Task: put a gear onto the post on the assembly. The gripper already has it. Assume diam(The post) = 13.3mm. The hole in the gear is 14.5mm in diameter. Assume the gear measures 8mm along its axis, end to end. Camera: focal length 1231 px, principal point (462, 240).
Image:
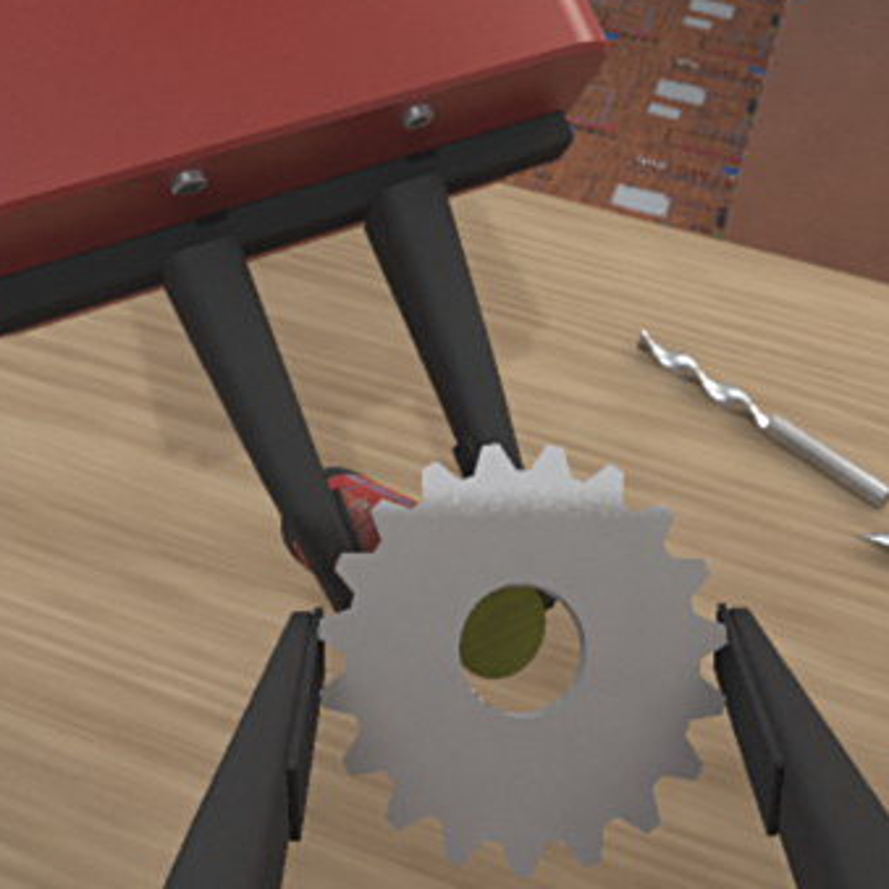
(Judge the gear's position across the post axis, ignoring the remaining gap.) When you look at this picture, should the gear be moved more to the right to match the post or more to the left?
right
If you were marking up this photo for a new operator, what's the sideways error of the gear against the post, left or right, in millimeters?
Left, 2 mm
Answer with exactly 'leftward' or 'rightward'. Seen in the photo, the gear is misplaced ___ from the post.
leftward
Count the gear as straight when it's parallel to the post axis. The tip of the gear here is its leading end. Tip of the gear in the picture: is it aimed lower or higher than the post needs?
lower
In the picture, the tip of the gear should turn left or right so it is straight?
left
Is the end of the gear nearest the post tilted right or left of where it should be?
right
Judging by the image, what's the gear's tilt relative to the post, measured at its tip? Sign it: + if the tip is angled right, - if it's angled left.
19.0°
